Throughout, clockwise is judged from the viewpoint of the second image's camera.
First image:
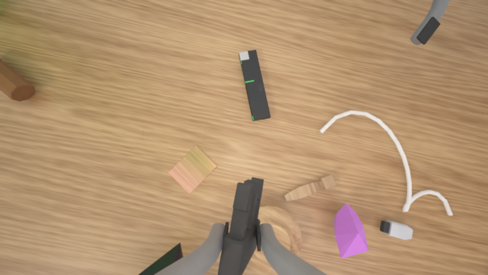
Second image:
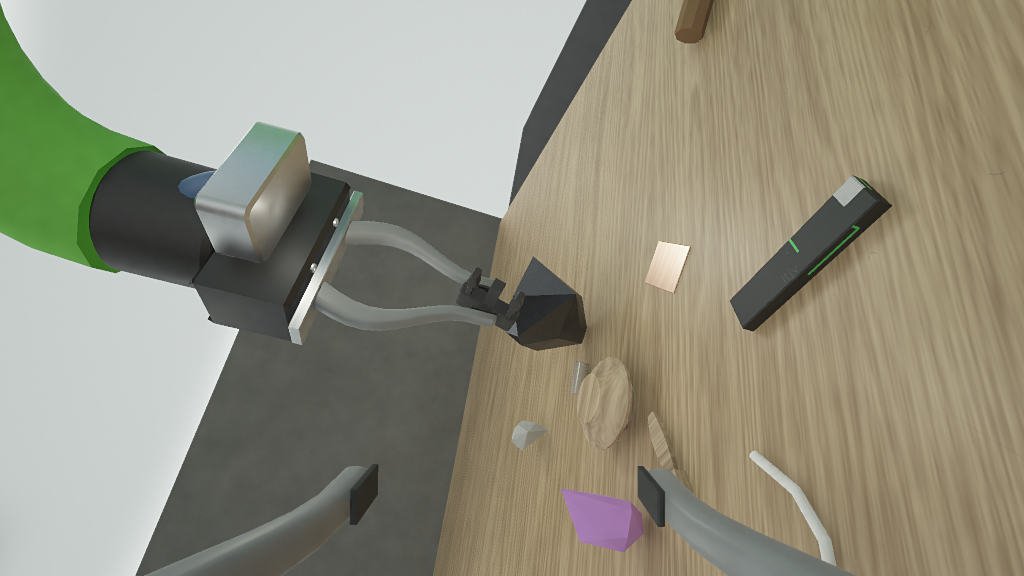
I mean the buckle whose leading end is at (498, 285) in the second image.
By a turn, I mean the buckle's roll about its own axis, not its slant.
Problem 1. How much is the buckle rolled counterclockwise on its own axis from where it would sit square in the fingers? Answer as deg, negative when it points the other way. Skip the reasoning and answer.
-16
